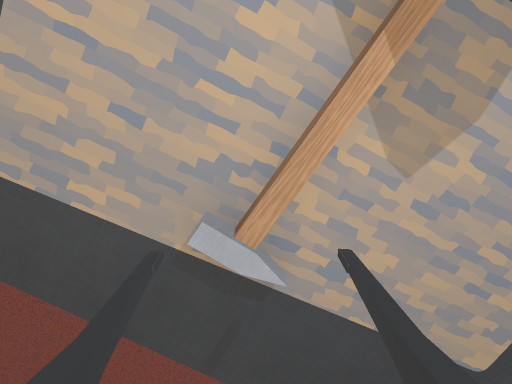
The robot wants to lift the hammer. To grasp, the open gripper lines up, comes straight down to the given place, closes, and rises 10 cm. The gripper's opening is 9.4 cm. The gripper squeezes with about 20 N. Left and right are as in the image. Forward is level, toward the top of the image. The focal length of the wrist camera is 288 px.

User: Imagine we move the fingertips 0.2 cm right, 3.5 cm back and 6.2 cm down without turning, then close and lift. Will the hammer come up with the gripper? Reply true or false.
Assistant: true

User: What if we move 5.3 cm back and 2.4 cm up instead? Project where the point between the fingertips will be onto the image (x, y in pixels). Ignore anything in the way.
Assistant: (251, 366)

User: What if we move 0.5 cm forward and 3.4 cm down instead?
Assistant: (251, 218)

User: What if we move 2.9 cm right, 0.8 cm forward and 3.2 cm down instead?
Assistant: (296, 215)

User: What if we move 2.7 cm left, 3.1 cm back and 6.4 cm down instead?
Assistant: (217, 246)

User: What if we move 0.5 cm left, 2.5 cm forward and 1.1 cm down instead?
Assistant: (241, 201)

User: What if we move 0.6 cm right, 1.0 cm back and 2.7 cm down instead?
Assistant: (261, 244)

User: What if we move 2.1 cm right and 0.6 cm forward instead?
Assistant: (289, 242)
